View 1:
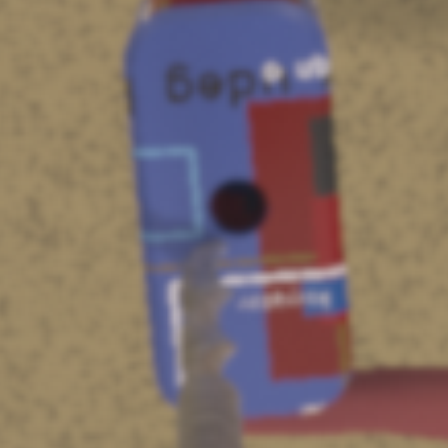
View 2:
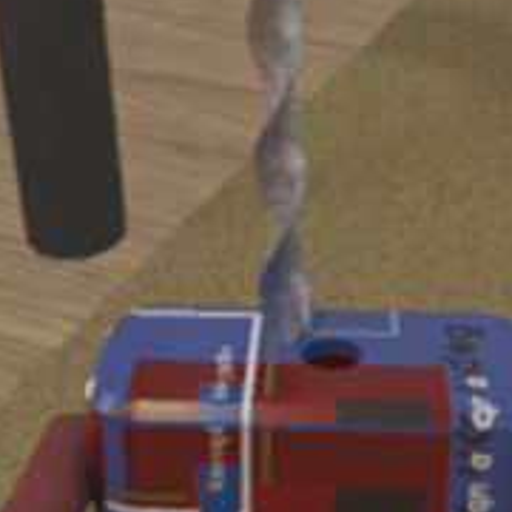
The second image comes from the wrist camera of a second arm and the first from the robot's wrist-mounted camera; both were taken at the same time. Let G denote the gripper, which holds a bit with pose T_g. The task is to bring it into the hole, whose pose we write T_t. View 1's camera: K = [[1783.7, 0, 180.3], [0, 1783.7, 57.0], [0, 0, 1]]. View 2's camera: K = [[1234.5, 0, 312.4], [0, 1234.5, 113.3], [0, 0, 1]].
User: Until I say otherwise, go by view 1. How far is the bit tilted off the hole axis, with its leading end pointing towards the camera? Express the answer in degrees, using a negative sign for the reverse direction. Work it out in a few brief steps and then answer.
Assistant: Leading end at (205, 254)
30 mm back along its center line: (208, 387)
If it were straight, that would be at (197, 372)
The difference has a component of 14.5 px away from the camera
At about 12.27 px/mm, that's 14.5 / 12.27 = 1.2 mm
Its rear end leans asin(1.2 / 30) = 2° that way, so its leading end points towards the camera
Answer: 2
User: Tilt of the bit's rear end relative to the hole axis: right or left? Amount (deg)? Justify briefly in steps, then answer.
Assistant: Leading end at (205, 254)
30 mm back along its center line: (208, 387)
If it were straight, that would be at (197, 372)
The difference has a component of 11.2 px right
At about 12.98 px/mm, that's 11.2 / 12.98 = 0.9 mm
Its rear end leans asin(0.9 / 30) = 2° that way, so its leading end points left
Answer: 2 degrees right
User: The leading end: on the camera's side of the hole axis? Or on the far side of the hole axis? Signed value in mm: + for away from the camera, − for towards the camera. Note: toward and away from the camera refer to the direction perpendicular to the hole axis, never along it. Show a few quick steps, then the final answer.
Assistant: View 1: leading end at (205, 254), hole at (238, 207)
View 2: leading end at (285, 331), hole at (332, 353)
Let g be the gap along the axis, d the offset away from view 1's camera, and s the offset to the right in view 1
s ≈ -2.9 mm
In view 1 it looks 4.5 mm out along the axis: 0.28 g + 0.96 d + 0.03 s = 4.5
In view 2 it looks 1.9 mm out along the axis: 0.86 g + 0.06 d - 0.5 s = 1.9
Solving: g = 0.2 mm, d = 4.7 mm
Answer: 4.7
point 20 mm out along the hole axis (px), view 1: (238, 274)
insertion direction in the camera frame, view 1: [0.03, -0.19, 0.98]
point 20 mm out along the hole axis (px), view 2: (337, 144)
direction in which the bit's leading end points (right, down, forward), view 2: [0.03, 0.94, 0.35]
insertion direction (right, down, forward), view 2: [-0.02, 0.94, 0.33]
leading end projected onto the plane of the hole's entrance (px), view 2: (285, 333)
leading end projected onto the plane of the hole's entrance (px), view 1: (205, 254)
